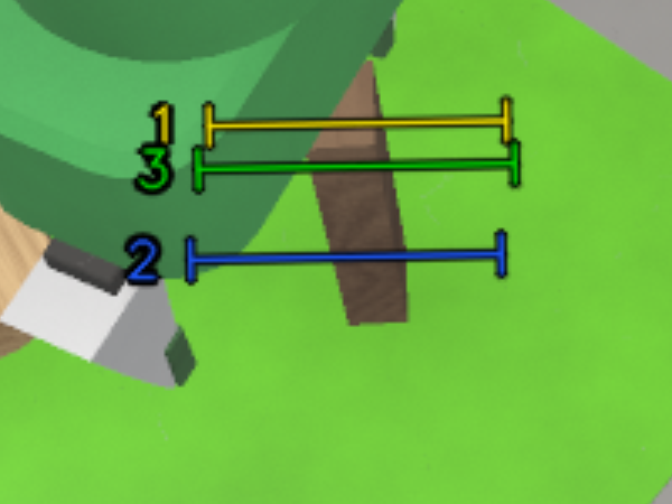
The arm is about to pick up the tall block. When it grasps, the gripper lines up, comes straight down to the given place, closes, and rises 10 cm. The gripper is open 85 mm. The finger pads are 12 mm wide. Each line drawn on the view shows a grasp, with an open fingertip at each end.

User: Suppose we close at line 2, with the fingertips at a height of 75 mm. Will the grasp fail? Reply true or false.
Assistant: true
